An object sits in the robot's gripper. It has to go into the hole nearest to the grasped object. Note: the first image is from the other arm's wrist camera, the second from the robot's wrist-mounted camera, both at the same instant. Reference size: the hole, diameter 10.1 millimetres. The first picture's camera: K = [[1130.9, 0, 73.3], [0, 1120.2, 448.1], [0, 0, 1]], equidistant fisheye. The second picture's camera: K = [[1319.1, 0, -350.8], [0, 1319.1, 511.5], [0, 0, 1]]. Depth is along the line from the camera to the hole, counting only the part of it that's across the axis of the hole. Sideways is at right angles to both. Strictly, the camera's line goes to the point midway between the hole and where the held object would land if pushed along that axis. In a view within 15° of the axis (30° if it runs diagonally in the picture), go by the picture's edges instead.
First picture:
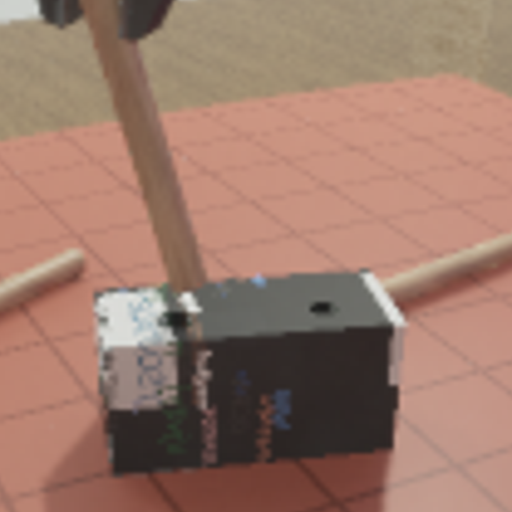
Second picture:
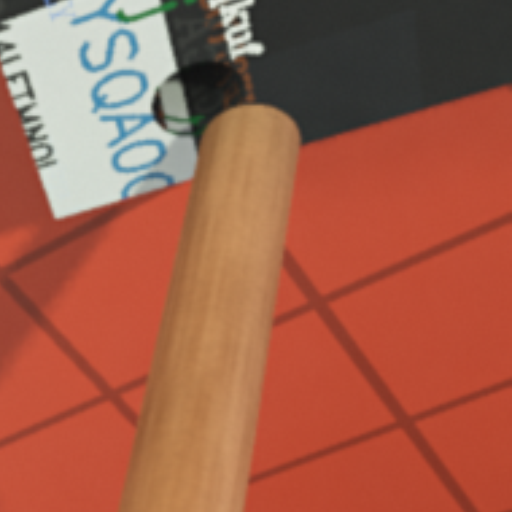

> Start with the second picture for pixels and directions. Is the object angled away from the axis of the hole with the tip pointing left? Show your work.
Tip at [250, 142]
50 mm back along its center line: [186, 477]
If it were straight, that would be at [344, 505]
The difference has a component of 145.8 px left
At about 12.72 px/mm, that's 145.8 / 12.72 = 11.5 mm
Its tail end leans asin(11.5 / 50) = 13° that way, so its tip points right
So: no
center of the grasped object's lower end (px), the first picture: [189, 284]
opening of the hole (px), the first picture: [174, 320]
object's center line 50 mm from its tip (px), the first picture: [132, 95]
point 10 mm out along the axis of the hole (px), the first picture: [173, 285]
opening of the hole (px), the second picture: [198, 99]
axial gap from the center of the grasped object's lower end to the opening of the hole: 9.9 mm
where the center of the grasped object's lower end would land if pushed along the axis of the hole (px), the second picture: [235, 87]
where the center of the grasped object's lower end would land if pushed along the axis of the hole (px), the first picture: [190, 319]
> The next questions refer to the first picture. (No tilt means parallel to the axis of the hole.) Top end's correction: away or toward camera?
toward
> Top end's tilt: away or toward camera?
away
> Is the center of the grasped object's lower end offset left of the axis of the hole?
no
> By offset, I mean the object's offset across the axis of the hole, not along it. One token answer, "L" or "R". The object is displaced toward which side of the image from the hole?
R
